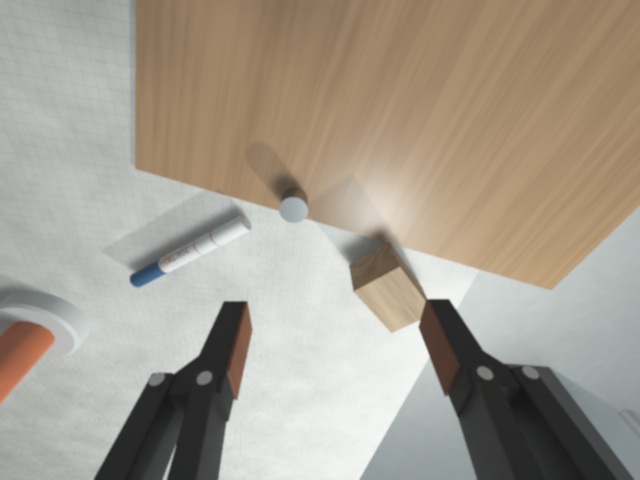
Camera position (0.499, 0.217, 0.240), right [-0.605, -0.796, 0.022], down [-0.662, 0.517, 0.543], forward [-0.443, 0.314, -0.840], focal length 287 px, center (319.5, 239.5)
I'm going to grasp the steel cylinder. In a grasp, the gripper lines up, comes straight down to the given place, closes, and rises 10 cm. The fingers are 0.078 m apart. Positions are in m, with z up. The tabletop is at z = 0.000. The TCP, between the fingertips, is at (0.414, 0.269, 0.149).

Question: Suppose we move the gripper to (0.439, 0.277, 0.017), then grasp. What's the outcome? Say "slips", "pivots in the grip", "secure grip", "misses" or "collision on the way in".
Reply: misses

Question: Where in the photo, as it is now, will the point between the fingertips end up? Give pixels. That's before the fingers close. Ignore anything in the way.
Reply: (299, 178)
